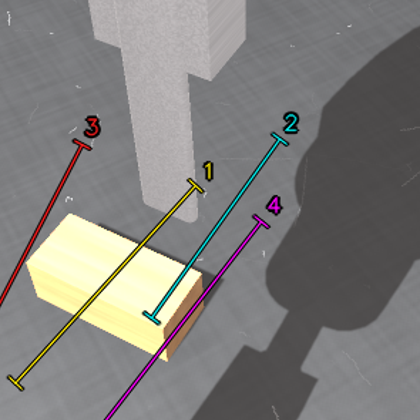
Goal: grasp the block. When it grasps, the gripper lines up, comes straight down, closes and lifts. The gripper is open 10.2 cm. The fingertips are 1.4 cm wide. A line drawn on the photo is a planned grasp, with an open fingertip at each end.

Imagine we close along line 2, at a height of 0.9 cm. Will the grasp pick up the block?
No.
